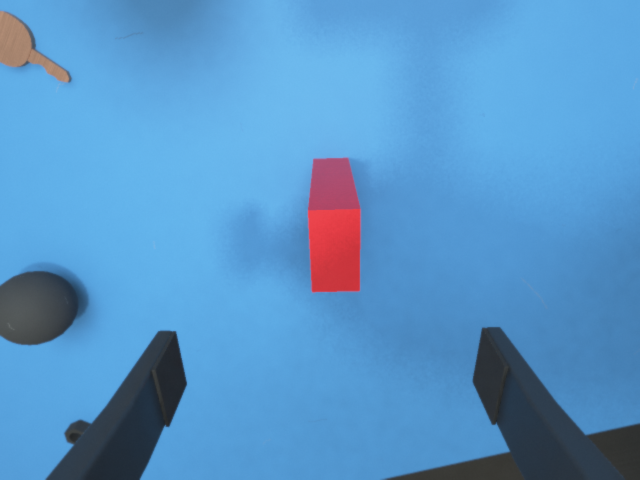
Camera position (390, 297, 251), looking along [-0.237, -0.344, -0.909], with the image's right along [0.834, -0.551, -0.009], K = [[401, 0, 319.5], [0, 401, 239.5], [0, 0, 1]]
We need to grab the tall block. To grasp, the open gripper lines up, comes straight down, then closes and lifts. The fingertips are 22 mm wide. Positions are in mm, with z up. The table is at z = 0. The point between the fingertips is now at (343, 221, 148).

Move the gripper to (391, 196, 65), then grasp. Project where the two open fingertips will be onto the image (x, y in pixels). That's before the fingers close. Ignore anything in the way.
(339, 238) and (528, 235)

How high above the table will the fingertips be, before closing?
65 mm

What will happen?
A finger hits the tall block on the way in.
